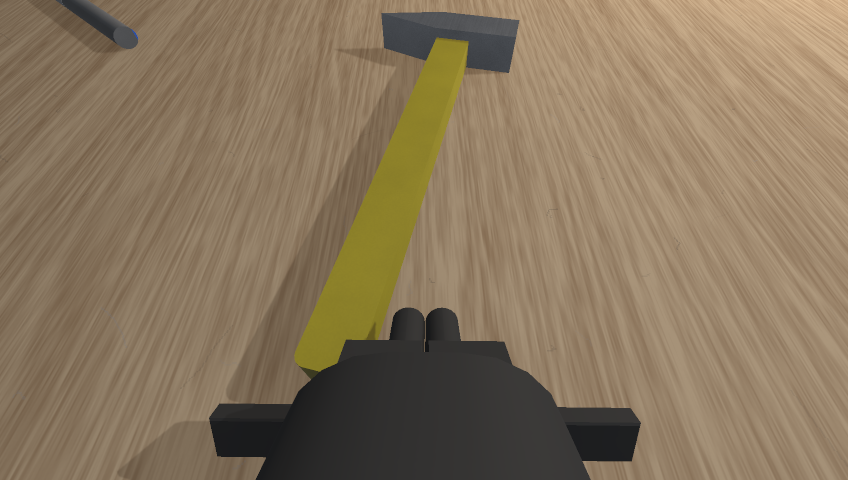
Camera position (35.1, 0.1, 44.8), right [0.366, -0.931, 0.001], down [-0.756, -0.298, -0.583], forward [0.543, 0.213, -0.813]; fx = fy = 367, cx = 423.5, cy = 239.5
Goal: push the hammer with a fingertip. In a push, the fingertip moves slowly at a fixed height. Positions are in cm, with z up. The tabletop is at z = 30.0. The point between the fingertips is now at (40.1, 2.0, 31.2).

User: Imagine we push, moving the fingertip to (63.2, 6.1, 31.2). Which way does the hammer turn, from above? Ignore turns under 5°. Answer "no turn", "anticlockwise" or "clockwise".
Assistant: anticlockwise

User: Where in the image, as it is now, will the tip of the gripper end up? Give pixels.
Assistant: (486, 38)

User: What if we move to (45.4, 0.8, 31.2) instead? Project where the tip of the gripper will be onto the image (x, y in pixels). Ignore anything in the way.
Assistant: (492, 238)
